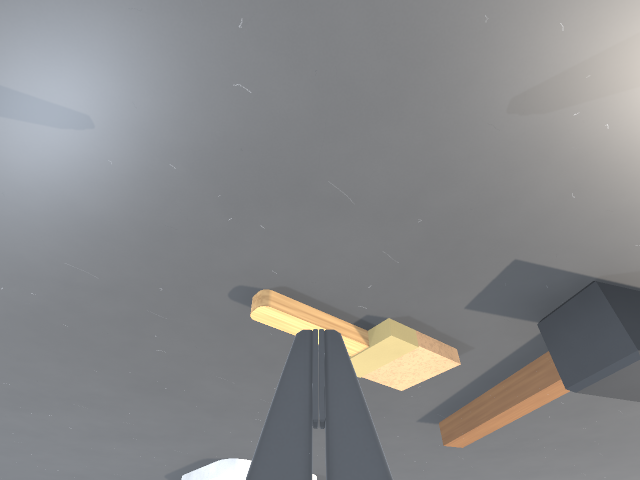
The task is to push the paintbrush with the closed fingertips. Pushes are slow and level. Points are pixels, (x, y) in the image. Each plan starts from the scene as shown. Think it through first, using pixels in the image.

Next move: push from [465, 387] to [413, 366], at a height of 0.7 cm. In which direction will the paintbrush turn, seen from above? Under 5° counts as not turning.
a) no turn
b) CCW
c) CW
Center of mass: [370, 348]
The line of the push goes through the center of mass.
That leaves almost no lever to turn it.
Answer: a

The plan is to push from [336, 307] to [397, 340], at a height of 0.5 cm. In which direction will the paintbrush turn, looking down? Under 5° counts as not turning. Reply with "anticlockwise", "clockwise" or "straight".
Center of mass: [370, 348]
Looking along the push, its line passes 1.9 cm left of the center of mass.
Pushing on the left turns it clockwise.
Answer: clockwise

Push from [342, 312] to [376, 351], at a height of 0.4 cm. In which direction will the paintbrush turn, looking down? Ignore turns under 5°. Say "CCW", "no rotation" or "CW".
Center of mass: [370, 348]
Looking along the push, its line passes 0.1 cm left of the center of mass.
That leaves almost no lever to turn it.
Answer: no rotation
